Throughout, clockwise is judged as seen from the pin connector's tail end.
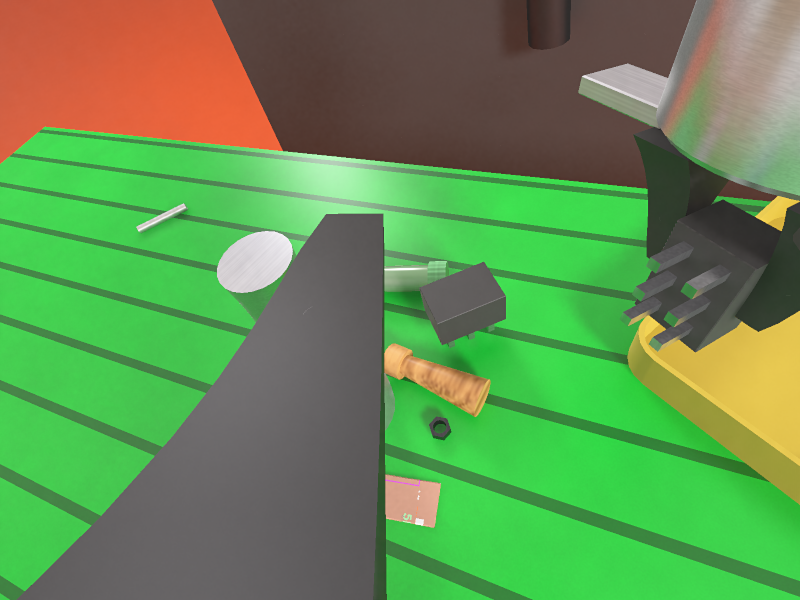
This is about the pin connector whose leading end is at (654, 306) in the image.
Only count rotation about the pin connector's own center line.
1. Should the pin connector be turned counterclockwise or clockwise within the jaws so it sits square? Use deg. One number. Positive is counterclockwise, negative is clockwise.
-2
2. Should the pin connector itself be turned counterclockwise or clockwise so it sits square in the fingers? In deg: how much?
2° clockwise
